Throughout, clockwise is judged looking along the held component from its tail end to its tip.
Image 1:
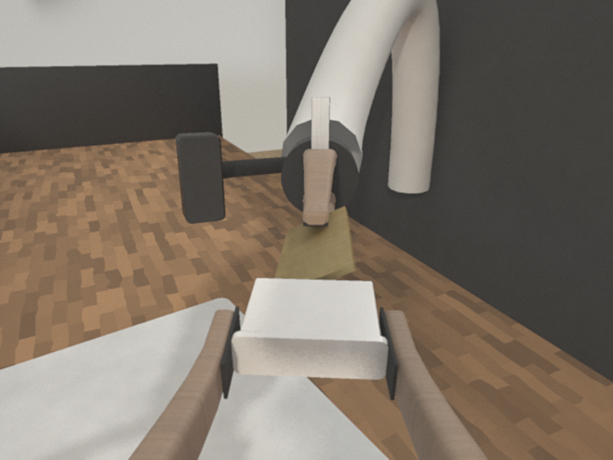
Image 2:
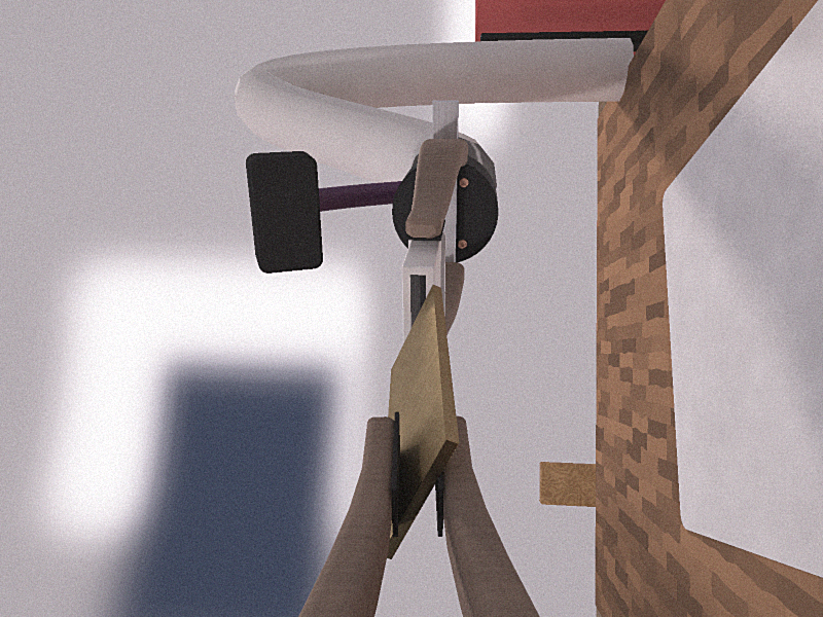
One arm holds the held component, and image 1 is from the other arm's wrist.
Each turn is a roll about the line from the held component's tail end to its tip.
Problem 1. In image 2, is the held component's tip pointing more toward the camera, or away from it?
Away

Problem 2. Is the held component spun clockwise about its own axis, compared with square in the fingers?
Yes
